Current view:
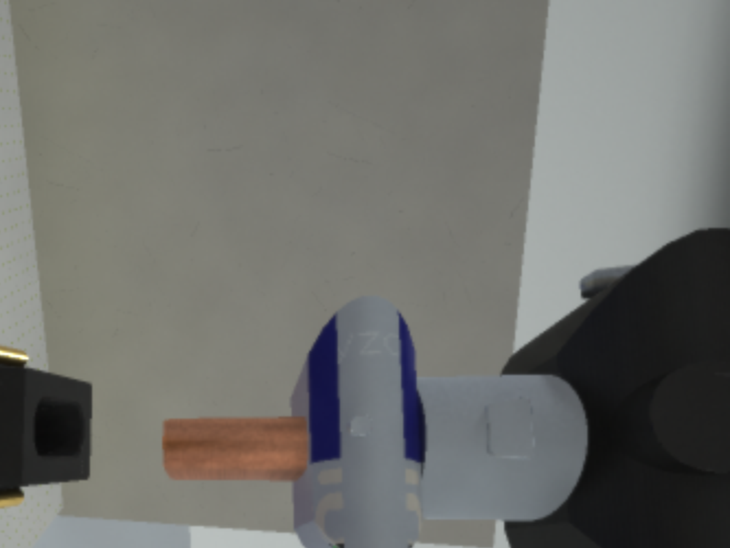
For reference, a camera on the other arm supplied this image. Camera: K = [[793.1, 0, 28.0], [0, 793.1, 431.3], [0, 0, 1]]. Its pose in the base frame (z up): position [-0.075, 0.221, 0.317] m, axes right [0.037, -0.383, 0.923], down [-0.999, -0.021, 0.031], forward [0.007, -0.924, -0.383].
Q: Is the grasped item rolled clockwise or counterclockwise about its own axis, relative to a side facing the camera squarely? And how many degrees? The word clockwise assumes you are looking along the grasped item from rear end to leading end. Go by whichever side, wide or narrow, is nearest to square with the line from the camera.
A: 8 degrees clockwise
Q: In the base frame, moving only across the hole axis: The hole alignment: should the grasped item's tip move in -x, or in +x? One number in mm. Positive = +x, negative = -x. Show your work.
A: Move down in the image ≈ -3.2 mm, along [-1.00, 0.00, 0.01]
Move away from the camera ≈ -0.3 mm, along [0.00, -1.00, 0.00]
x: -3.2 × -1.0 + -0.3 × 0.0 = 3.2 mm
So: 3.2
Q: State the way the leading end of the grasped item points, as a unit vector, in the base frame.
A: [-0.04, 0.15, -0.99]
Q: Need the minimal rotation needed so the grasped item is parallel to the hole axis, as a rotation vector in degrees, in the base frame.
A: [-9, -2, 0]
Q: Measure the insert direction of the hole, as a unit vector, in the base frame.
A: [-0.01, 0.00, -1.00]
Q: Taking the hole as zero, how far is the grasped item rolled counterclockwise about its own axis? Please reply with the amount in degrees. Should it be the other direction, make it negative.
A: -8
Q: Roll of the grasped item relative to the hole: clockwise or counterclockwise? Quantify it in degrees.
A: 8 degrees clockwise
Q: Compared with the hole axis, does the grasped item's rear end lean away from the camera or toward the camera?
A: away
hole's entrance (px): (61, 429)
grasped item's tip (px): (167, 450)
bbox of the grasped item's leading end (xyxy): [162, 420, 172, 478]
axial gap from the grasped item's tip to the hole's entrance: 18.8 mm
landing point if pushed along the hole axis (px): (61, 447)
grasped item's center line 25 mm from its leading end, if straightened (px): (328, 456)
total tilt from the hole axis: 9 degrees
